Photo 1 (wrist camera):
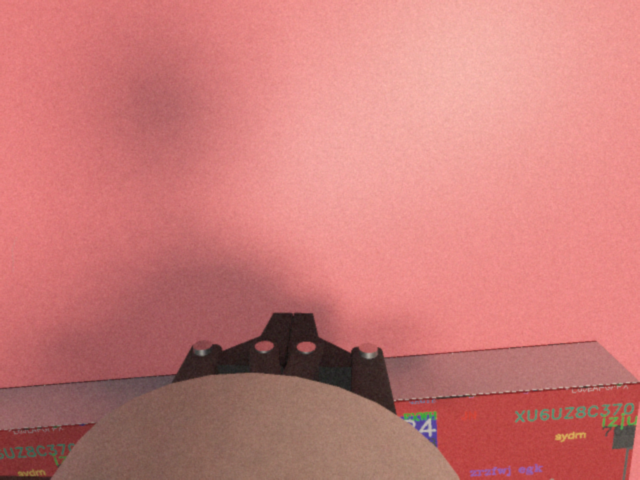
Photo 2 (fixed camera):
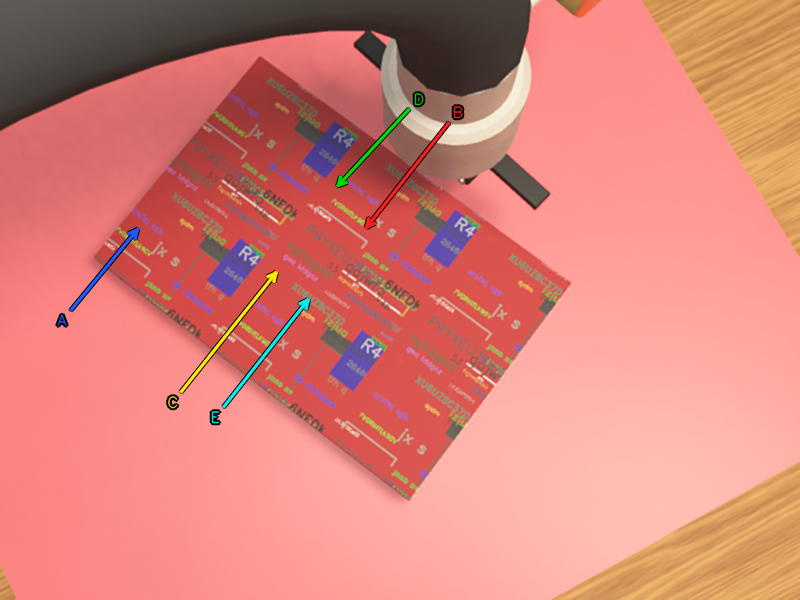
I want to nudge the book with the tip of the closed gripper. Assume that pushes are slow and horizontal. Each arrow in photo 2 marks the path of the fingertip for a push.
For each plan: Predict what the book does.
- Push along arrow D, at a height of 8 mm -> It slides, and turns counterclockwise by about 10° (seen from above).
